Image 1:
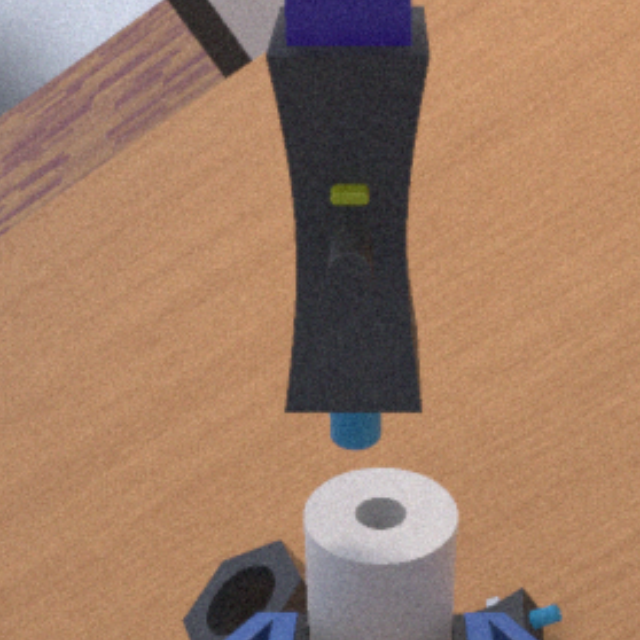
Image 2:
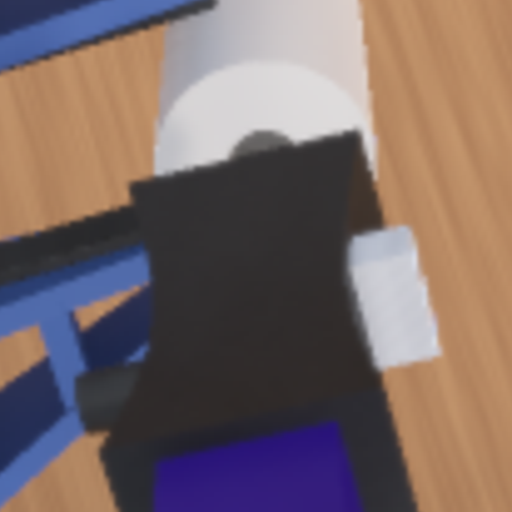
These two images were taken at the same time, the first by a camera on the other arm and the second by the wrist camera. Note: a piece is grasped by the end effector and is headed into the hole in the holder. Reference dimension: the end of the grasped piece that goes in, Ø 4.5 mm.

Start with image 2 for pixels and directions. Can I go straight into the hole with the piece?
No. Move the piece 2.3 mm to the far side. Then push it straight in.
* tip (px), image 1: [355, 436]
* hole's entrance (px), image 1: [380, 513]
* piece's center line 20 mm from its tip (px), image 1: [352, 226]
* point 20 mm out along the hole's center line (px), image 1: [380, 320]
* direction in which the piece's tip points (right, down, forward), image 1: [0.00, 0.85, 0.52]
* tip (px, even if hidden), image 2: [266, 187]
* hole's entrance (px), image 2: [265, 164]
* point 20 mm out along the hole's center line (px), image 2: [266, 317]
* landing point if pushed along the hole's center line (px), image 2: [265, 131]
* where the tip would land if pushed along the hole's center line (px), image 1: [356, 509]
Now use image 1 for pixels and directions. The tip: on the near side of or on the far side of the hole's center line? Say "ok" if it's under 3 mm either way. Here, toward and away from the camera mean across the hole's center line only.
ok
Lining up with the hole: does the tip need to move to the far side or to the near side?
near side
